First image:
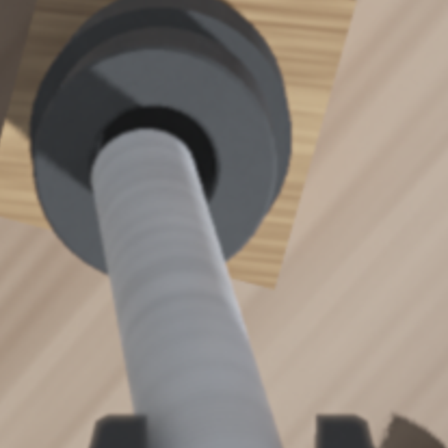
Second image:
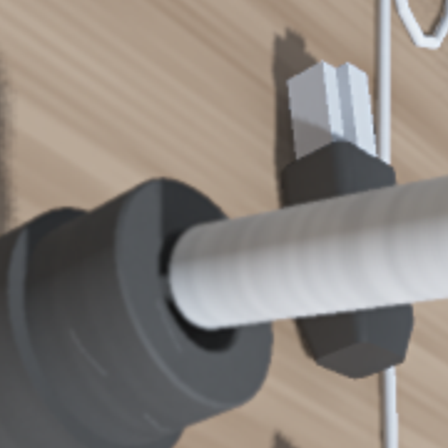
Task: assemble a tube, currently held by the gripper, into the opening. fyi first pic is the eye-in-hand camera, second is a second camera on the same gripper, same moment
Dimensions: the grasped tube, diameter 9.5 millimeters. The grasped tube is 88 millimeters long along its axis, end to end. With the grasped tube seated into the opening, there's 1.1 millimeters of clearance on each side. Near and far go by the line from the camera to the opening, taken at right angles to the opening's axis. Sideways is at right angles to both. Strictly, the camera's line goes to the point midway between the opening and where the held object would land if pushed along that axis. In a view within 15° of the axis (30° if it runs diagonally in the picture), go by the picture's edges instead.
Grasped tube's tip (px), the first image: [143, 175]
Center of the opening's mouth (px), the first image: [154, 167]
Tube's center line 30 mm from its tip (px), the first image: [193, 379]
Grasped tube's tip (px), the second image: [208, 276]
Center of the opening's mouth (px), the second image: [200, 291]
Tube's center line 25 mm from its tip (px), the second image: [417, 241]
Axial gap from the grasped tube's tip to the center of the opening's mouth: 1.7 mm
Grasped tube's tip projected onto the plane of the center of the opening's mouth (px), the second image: [194, 282]
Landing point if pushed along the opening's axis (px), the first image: [144, 170]

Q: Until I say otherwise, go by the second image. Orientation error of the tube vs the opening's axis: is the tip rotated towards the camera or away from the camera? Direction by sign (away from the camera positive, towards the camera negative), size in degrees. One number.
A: 15.9

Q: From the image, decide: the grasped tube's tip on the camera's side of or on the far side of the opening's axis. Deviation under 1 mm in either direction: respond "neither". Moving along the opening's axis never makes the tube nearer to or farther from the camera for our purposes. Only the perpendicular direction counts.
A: neither

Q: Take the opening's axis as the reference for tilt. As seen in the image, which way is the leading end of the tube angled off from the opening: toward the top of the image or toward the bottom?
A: top

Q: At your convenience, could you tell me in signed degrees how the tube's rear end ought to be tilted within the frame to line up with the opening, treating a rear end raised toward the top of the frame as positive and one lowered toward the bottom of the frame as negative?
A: +10.8°

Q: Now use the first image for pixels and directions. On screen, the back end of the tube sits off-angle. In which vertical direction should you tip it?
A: Up
